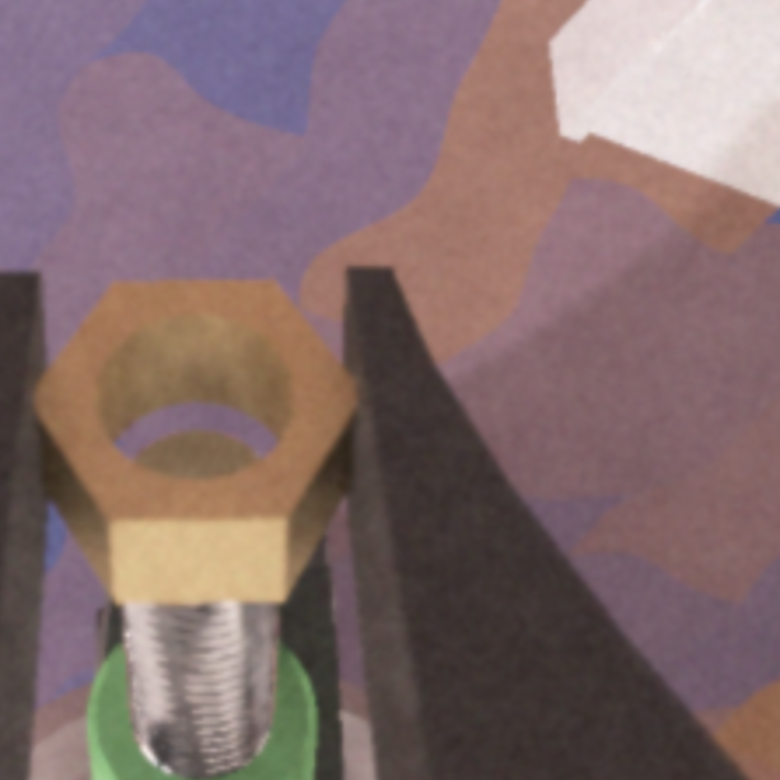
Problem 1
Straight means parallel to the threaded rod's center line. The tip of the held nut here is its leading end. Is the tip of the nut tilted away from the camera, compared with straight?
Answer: No
